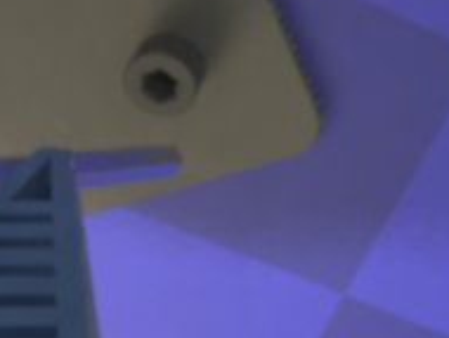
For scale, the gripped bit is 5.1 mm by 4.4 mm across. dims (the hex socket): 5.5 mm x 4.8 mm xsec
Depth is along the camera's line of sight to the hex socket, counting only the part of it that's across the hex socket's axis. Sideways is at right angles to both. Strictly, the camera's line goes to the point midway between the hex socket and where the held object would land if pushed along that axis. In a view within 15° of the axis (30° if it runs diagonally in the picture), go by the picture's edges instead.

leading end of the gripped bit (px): [169, 160]
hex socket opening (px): [159, 85]
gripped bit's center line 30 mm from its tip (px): [34, 174]
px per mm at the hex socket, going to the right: 6.8
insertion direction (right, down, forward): [0.00, -0.48, 0.88]
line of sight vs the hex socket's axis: 31 degrees
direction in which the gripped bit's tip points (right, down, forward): [0.27, -0.01, 0.96]
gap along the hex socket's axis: 9.7 mm
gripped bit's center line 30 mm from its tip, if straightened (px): [110, 290]
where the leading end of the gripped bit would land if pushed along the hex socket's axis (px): [183, 127]
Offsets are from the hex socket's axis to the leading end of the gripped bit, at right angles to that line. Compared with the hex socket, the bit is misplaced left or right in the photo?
Right
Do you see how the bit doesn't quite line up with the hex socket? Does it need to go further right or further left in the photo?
It needs to go further left.
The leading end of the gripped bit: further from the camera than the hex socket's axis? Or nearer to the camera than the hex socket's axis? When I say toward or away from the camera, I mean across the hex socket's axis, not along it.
further
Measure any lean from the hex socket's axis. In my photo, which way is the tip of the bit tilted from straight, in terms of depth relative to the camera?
Away from the camera
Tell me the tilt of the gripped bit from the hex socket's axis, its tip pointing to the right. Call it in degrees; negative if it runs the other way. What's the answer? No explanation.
27
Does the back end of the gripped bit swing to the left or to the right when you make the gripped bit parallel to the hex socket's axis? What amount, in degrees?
right, 27 degrees
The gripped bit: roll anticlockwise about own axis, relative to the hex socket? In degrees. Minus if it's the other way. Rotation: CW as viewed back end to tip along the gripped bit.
-18
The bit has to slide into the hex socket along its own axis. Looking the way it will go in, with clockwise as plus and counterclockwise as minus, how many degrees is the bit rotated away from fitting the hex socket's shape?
+18°
